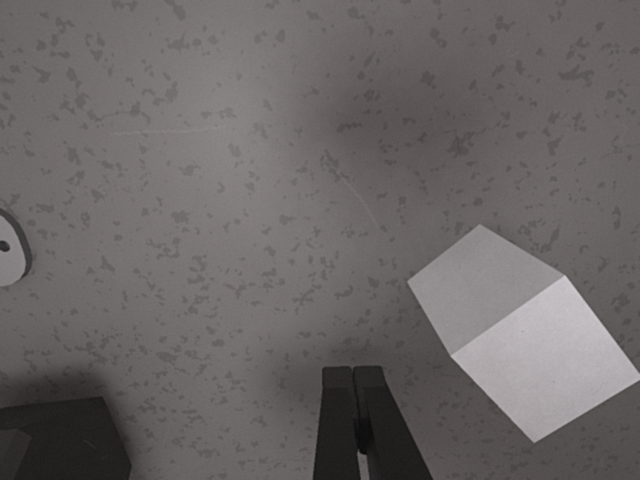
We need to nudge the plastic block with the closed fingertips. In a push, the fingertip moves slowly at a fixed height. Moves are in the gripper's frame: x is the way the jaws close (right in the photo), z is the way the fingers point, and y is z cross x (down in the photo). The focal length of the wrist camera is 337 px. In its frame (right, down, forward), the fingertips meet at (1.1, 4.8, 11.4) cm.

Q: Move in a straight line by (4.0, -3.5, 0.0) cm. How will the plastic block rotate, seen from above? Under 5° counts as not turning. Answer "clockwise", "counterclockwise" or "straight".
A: clockwise

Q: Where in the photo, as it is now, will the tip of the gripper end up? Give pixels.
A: (483, 288)

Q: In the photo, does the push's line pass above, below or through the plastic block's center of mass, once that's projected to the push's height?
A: Above it

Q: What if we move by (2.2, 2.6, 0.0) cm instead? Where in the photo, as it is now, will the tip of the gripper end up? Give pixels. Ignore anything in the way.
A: (412, 440)
